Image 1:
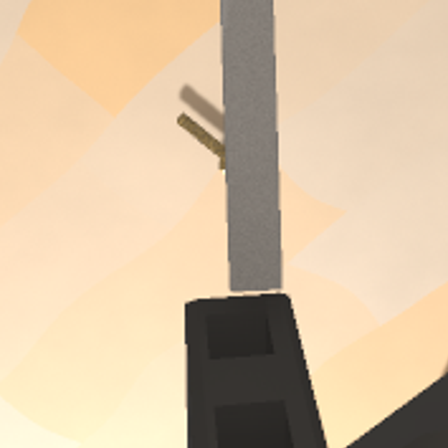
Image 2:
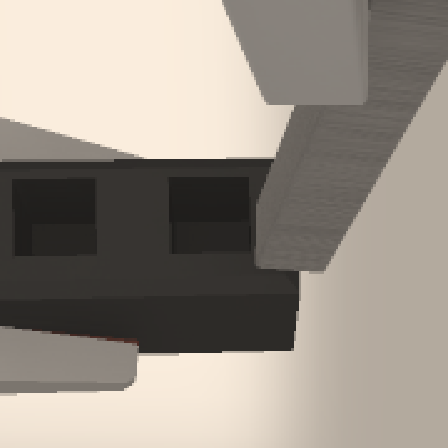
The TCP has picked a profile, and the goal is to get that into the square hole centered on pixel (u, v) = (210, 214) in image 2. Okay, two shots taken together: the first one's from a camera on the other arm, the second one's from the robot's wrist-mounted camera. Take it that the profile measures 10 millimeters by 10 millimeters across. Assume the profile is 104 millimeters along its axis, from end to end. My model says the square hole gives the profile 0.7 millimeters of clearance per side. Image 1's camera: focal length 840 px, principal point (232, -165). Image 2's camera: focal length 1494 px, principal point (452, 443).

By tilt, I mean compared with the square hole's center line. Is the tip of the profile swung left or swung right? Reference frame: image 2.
It's swung left.
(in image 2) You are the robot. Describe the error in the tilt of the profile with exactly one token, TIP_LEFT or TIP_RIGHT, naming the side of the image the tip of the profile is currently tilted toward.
TIP_LEFT
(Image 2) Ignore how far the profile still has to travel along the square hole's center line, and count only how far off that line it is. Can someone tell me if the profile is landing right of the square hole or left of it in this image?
It's landing right of it.
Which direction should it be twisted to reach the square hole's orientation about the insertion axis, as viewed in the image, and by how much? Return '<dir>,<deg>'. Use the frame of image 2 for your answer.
counterclockwise,4
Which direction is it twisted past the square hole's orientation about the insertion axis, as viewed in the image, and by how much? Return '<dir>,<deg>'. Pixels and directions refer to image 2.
clockwise,4
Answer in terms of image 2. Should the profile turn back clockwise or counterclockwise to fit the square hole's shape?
counterclockwise
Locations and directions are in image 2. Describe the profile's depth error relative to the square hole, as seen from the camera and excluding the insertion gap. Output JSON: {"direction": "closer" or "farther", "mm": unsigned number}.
{"direction": "closer", "mm": 3.9}
